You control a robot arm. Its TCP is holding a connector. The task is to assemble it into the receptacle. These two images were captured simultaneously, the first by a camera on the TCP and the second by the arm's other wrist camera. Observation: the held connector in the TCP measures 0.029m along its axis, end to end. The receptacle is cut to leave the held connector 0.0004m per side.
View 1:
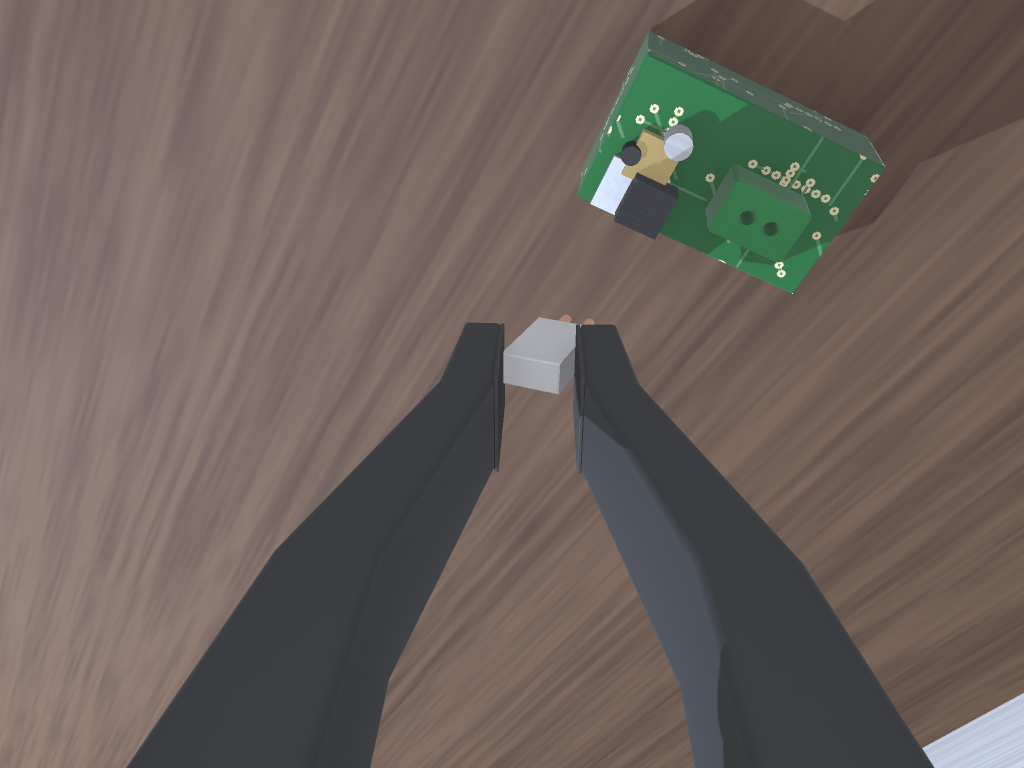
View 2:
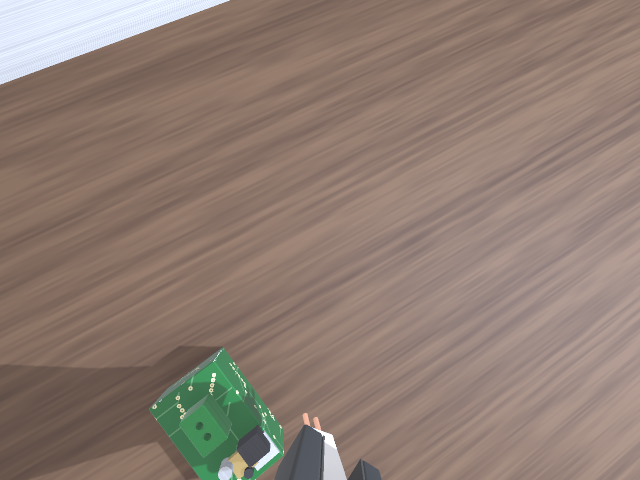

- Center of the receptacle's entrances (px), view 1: (759, 224)
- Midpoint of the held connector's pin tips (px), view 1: (578, 321)
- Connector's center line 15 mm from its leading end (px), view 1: (554, 346)
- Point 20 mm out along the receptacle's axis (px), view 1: (770, 273)
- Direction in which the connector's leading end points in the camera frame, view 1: [0.38, -0.40, 0.84]
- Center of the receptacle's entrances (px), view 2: (203, 431)
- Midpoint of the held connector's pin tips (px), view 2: (310, 417)
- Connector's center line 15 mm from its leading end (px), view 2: (319, 453)
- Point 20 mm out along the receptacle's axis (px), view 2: (183, 473)
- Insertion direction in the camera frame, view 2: [-0.14, 0.08, 0.99]
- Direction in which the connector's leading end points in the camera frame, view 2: [-0.25, -0.19, 0.95]
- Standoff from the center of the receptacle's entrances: 1.0 mm
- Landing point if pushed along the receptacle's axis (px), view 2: (310, 415)
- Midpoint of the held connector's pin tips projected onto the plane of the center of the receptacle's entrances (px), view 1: (578, 318)

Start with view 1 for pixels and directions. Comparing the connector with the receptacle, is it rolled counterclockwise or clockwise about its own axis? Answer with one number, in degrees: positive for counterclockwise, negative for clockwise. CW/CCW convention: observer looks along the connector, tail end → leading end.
23

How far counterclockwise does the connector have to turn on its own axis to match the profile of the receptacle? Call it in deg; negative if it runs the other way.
-23

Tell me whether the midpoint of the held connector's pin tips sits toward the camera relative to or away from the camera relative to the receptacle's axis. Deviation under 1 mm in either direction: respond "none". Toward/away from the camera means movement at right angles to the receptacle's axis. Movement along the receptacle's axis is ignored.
Away

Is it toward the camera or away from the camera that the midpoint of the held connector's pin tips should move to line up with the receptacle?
Toward

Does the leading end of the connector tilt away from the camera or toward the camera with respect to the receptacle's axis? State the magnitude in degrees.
Away, 11°

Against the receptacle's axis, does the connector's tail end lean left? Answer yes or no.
Yes

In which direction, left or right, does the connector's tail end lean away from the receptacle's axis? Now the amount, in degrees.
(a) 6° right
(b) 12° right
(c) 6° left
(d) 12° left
d

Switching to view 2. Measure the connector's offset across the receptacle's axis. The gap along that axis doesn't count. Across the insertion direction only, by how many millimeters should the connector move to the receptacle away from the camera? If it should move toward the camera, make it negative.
+8.4 mm

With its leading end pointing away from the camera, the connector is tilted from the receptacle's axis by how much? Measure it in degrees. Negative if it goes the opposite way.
-14

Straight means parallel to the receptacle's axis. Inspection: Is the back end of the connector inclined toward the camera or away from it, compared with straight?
The back end is inclined 14° away from the camera.
